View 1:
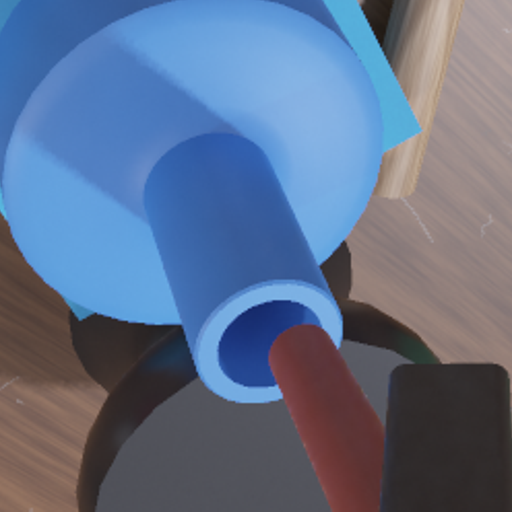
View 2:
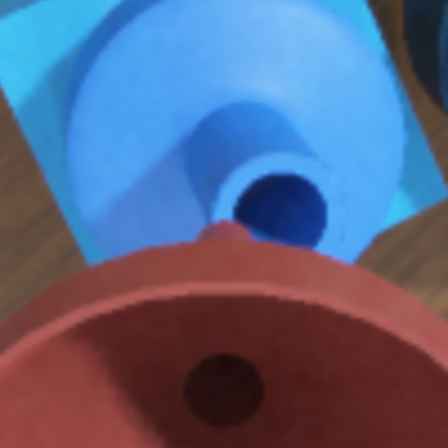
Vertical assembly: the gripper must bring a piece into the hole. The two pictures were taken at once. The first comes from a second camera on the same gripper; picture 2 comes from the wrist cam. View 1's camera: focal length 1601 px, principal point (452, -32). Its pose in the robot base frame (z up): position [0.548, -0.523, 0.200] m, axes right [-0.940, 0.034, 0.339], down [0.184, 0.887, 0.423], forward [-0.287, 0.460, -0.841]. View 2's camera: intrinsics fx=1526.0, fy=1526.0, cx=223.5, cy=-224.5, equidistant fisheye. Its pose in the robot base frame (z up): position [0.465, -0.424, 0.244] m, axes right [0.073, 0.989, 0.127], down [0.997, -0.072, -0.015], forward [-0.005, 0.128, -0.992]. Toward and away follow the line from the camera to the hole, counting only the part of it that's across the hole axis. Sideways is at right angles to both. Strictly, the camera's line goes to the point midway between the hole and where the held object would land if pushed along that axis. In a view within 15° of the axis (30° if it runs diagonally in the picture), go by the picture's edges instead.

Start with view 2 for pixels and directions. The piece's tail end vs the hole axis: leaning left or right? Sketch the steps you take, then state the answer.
Tip at (224, 248)
50 mm back along its center line: (224, 400)
If it were straight, that would be at (293, 401)
The difference has a component of 60.4 px left
At about 10.92 px/mm, that's 60.4 / 10.92 = 5.5 mm
Its tail end leans asin(5.5 / 50) = 6° that way, so its tip points right
So: Left
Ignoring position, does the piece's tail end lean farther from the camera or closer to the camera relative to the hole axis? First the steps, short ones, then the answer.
Tip at (224, 248)
50 mm back along its center line: (224, 400)
If it were straight, that would be at (293, 401)
The difference has a component of 30.9 px closer to the camera
At about 9.81 px/mm, that's 30.9 / 9.81 = 3.1 mm
Its tail end leans asin(3.1 / 50) = 4° that way, so its tip points farther from the camera
So: Closer
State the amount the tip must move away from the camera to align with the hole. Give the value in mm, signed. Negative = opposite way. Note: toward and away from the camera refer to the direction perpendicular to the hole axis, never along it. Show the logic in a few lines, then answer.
View 2: tip at (224, 248), hole at (280, 218)
View 1: tip at (301, 353), hole at (270, 344)
Let g be the gap along the axis, d the offset away from view 2's camera, and s the offset to the right in view 2
s ≈ -8.1 mm
In view 2 it looks -0.3 mm out along the axis: 0.31 g + 0.95 d + 0.06 s = -0.3
In view 1 it looks 2.2 mm out along the axis: 0.66 g + 0.14 d + 0.74 s = 2.2
Solving: g = 13.3 mm, d = -4.1 mm
So: +4.1
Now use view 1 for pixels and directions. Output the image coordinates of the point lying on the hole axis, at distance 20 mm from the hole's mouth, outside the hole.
(315, 458)
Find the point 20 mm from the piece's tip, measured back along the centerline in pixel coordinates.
(354, 458)
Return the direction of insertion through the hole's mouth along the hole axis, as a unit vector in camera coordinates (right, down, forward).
[-0.34, -0.42, 0.84]
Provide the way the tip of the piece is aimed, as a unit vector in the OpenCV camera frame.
[-0.35, -0.30, 0.89]
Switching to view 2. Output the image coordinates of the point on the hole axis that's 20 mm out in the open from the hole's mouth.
(307, 262)
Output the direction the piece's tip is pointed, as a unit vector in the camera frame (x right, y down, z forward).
[0.00, 0.02, 1.00]
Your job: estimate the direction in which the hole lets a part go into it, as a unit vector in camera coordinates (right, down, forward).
[-0.13, 0.01, 0.99]
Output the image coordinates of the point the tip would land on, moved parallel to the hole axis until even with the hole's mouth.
(211, 219)
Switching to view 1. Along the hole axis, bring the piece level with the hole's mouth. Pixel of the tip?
(271, 282)
